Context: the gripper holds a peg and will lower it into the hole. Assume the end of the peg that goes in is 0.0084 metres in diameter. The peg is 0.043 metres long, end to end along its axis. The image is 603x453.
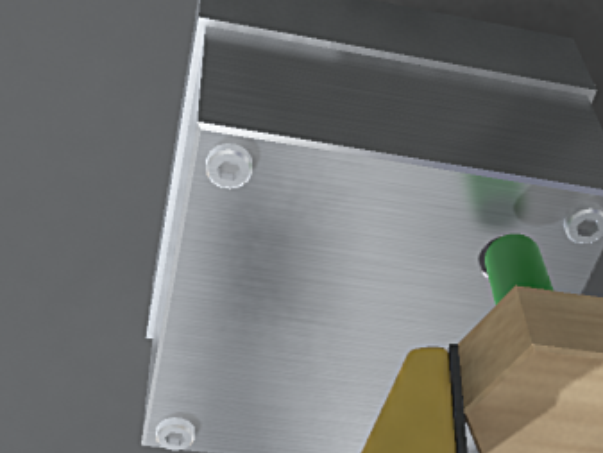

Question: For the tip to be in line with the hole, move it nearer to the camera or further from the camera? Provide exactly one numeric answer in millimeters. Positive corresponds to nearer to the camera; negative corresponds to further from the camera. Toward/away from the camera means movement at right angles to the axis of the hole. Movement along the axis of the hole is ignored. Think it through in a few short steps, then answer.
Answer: Tip at (512, 256), hole at (508, 258)
Gap along the axis ≈ 5.2 mm
Pushed straight in, it lands at (506, 235)
Its miss has a component of 23.0 px nearer to the camera
Scale that way ≈ 4.93 px/mm
Offset = 23.0 / 4.93 = 4.7 mm
Answer: -4.7

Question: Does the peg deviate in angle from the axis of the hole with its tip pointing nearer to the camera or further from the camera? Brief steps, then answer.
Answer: Tip at (512, 256)
30 mm back along its center line: (544, 366)
If it were straight, that would be at (551, 399)
The difference has a component of 30.6 px nearer to the camera
At about 5.34 px/mm, that's 30.6 / 5.34 = 5.7 mm
Its tail end leans asin(5.7 / 30) = 11° that way, so its tip points further from the camera
Answer: further

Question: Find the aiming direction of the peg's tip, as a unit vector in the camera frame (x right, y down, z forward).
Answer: [0.00, -0.49, 0.87]

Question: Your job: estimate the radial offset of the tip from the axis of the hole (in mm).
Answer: 4.7
